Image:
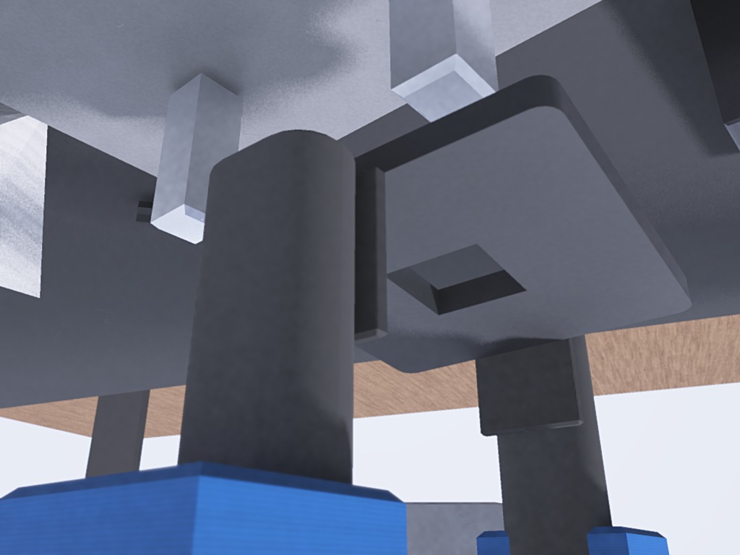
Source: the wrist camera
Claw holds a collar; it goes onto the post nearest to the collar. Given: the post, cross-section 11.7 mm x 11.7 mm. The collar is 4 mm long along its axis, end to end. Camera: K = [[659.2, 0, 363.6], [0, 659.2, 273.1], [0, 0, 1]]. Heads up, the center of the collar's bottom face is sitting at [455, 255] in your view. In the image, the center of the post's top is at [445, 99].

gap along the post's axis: 24.0 mm
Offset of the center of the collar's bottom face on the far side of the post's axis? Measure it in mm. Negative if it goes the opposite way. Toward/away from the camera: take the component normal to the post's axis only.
3.8
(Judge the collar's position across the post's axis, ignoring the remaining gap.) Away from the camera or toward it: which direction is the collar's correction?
Toward the camera.
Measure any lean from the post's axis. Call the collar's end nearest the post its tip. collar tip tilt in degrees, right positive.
2
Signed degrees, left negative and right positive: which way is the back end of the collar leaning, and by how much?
-2°
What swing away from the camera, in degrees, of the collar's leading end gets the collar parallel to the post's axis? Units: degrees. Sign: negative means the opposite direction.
-6
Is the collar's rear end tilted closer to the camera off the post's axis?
yes
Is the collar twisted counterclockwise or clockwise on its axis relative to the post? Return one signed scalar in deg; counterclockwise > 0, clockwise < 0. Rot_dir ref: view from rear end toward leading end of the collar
-3
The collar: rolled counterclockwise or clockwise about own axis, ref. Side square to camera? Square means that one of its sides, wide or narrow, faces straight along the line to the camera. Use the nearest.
counterclockwise
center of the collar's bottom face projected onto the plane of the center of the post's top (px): [446, 115]
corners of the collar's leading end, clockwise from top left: [202, 227], [549, 64], [689, 281], [407, 353]
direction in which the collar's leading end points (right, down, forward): [0.04, -0.86, 0.50]
